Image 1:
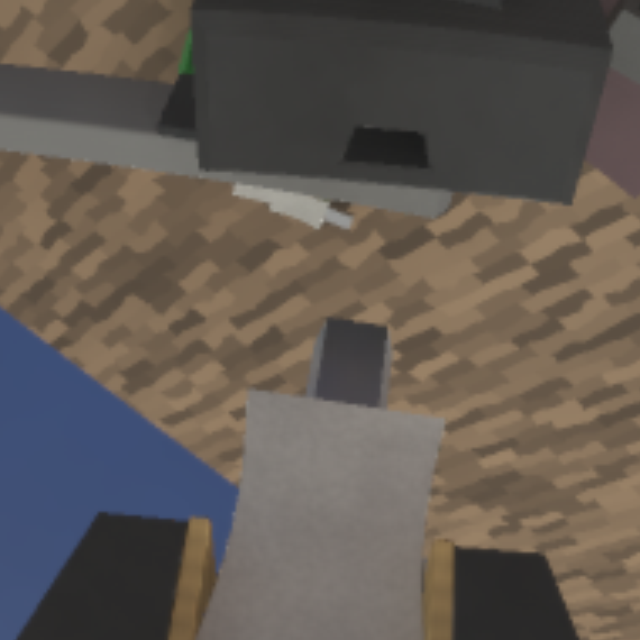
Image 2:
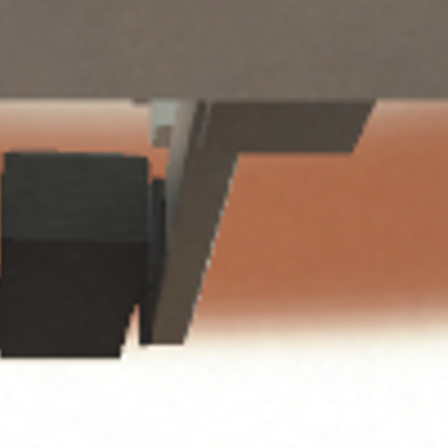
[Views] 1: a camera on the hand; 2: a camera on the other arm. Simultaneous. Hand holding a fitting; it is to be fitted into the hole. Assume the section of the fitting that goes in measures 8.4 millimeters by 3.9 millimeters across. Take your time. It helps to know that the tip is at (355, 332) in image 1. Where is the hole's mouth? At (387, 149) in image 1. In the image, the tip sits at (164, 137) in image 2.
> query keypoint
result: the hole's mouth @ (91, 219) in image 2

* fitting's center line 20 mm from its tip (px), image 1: (333, 491)
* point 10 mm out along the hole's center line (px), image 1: (383, 209)
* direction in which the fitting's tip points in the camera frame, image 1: [0.13, -0.80, 0.58]
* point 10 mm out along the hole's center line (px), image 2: (90, 167)
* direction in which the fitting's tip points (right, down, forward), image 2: [0.02, 0.92, -0.40]
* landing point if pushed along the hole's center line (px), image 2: (168, 216)
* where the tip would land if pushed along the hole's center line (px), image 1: (364, 233)
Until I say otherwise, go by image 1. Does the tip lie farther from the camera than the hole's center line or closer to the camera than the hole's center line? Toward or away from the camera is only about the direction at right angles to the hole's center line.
farther
